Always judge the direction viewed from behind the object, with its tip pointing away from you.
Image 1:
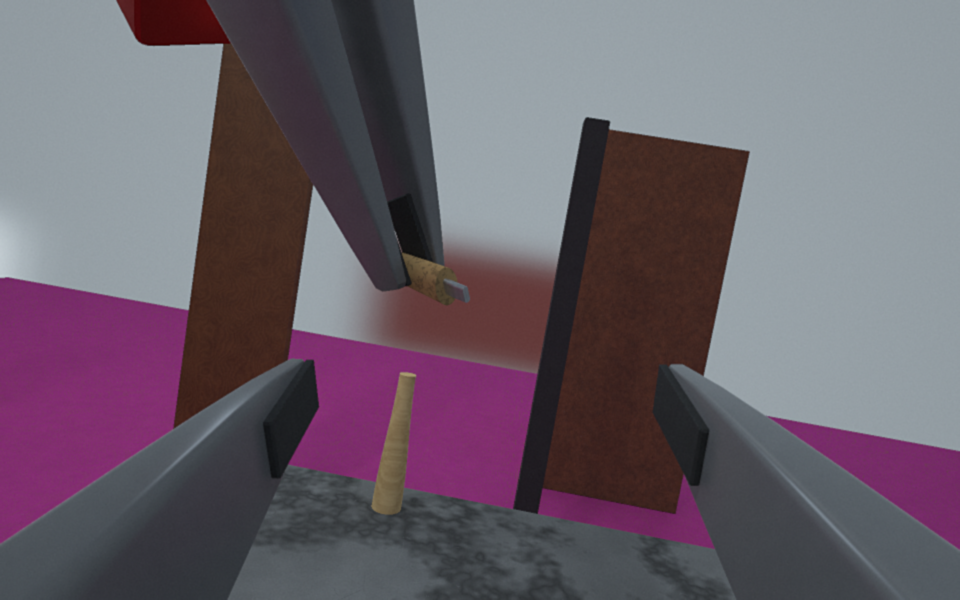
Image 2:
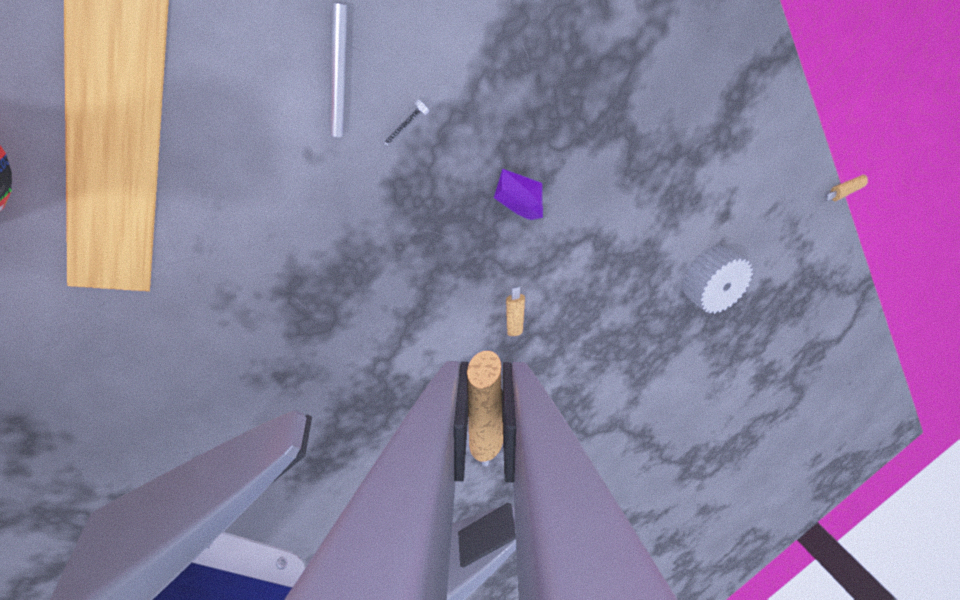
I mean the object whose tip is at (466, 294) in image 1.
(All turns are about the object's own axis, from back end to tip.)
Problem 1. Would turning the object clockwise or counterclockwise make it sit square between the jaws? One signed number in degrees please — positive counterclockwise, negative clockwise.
11
